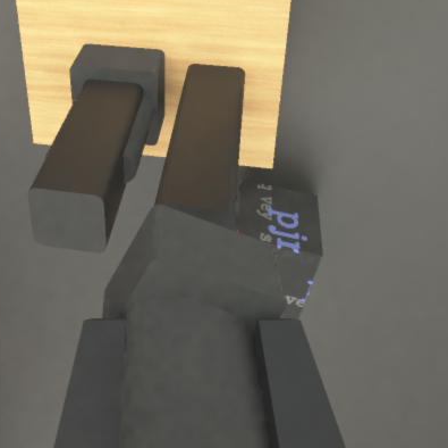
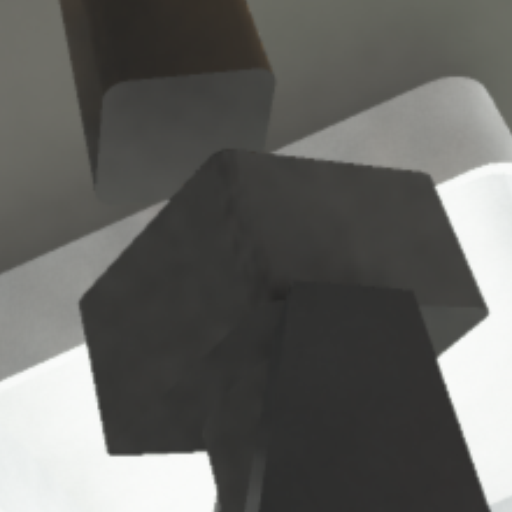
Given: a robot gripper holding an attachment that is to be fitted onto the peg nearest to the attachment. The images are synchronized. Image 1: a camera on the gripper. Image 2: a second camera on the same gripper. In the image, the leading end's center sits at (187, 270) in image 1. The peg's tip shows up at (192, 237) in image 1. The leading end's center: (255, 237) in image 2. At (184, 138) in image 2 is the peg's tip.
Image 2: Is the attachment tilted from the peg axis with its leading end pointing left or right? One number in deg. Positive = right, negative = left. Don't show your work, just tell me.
0
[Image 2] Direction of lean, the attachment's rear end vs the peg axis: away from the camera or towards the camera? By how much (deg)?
away, 10°
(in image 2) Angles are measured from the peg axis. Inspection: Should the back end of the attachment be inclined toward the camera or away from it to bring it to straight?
The back end should be inclined 10° toward the camera.
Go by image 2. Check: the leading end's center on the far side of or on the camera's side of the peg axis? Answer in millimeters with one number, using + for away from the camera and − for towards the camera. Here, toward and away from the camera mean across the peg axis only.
1.4
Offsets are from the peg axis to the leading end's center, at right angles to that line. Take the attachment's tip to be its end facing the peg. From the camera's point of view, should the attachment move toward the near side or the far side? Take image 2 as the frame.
Toward the near side.
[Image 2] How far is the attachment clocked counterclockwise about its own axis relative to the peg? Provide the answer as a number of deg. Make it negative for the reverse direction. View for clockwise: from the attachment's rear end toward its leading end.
-24
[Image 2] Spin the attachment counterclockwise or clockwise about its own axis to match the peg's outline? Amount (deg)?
counterclockwise, 24°
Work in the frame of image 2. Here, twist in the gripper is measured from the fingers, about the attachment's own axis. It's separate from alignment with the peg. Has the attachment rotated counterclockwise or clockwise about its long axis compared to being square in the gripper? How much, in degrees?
clockwise, 24°
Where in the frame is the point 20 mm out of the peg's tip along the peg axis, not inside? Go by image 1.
(179, 321)
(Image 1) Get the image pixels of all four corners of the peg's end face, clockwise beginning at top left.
(152, 202), (235, 211), (230, 270), (153, 260)
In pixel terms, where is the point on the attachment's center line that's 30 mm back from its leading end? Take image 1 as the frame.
(197, 433)
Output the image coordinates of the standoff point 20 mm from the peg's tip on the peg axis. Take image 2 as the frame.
(235, 321)
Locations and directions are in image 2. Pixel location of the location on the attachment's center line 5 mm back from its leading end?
(272, 291)
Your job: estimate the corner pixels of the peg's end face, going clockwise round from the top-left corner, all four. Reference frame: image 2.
(103, 83), (278, 66), (257, 187), (94, 207)
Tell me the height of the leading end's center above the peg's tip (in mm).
12.0 mm
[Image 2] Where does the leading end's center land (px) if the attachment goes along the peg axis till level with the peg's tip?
(224, 135)
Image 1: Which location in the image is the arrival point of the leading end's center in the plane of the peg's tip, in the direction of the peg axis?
(194, 223)
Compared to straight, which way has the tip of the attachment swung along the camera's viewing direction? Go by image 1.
Away from the camera
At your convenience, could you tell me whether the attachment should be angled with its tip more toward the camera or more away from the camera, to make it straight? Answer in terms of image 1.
Toward
